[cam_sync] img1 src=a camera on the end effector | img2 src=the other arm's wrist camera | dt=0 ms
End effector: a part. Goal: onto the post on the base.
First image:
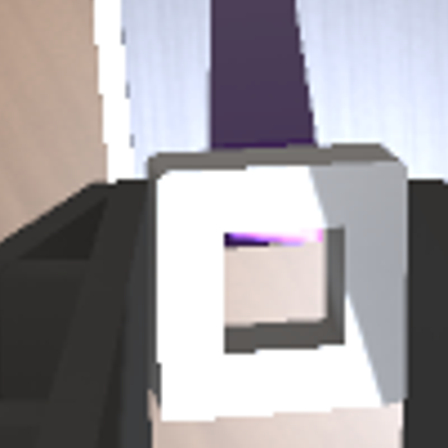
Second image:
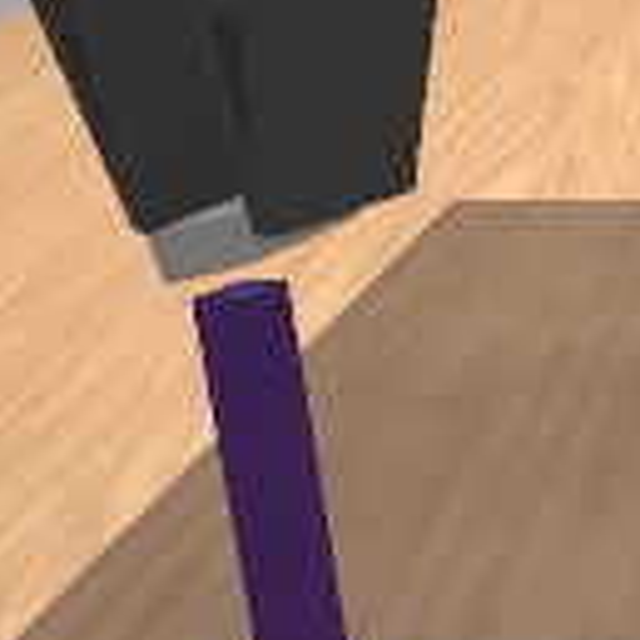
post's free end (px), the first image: (265, 193)
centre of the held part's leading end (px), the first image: (266, 265)
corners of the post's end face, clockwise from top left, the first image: (207, 145), (316, 138), (323, 241), (215, 248)
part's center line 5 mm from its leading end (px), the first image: (284, 290)
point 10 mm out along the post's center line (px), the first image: (269, 252)
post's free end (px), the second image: (239, 289)
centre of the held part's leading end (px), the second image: (261, 250)
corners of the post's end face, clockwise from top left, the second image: (190, 298), (239, 279), (288, 281), (239, 300)
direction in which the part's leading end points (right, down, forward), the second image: [0.35, 0.91, 0.22]
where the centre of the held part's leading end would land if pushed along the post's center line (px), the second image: (266, 280)
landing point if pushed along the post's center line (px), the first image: (265, 248)
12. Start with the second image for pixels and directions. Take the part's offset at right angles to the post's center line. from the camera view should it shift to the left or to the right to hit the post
to the left
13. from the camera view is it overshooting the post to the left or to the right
to the right
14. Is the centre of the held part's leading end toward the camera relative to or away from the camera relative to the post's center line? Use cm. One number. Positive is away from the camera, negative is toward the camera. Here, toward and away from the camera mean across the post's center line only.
+0.22
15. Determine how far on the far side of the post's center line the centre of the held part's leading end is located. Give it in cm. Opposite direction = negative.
+0.22
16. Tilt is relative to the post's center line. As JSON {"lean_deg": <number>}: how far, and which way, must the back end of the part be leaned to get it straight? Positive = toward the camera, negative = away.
{"lean_deg": 6}
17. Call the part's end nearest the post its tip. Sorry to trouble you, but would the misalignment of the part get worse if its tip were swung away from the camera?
No
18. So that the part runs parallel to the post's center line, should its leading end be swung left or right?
left
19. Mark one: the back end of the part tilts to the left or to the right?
left
